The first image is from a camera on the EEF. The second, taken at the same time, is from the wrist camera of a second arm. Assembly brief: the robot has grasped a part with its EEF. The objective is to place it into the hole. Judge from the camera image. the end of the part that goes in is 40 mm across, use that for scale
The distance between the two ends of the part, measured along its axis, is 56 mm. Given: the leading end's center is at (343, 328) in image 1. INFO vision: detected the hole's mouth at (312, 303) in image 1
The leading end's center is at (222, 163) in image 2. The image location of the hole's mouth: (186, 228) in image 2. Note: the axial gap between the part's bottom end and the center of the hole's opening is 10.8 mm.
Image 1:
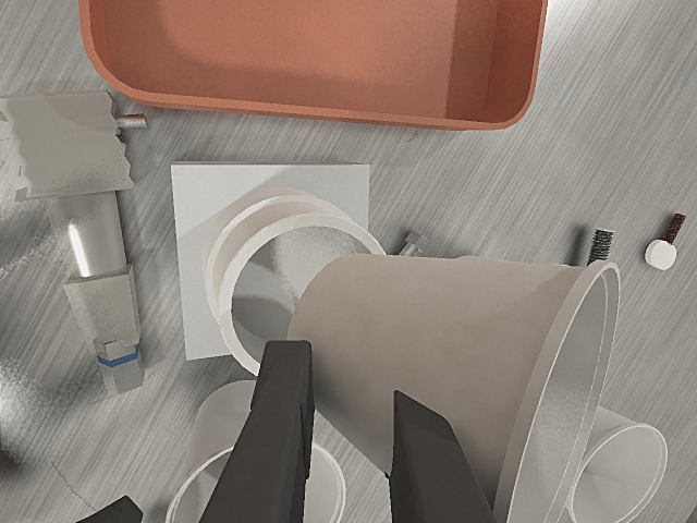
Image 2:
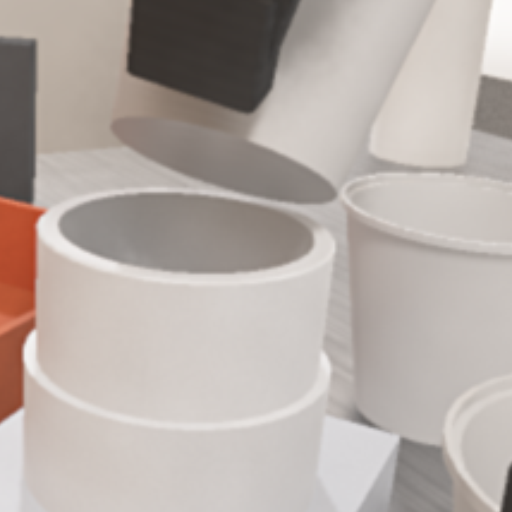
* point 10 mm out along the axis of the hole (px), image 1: (322, 317)
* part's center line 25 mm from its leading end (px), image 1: (426, 362)
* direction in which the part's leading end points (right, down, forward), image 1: [-0.76, -0.21, 0.62]
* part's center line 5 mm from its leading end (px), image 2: (231, 135)
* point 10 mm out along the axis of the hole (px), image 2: (190, 170)
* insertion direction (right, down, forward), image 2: [-0.05, 0.93, 0.35]
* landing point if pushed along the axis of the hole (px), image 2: (217, 224)
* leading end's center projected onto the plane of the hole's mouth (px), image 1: (330, 313)
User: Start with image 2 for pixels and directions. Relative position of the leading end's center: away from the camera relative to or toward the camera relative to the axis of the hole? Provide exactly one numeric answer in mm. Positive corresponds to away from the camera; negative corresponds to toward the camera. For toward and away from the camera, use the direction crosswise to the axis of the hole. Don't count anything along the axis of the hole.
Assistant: 3.6
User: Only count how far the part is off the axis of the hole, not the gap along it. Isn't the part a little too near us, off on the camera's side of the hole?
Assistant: No
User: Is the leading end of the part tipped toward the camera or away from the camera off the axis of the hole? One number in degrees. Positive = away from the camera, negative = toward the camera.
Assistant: -27
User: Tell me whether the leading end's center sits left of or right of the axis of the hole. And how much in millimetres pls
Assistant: 5.3 mm right
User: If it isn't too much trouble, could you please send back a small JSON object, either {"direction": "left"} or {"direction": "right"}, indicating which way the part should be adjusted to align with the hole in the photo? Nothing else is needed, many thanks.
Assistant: {"direction": "left"}
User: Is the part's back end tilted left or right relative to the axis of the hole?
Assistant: right
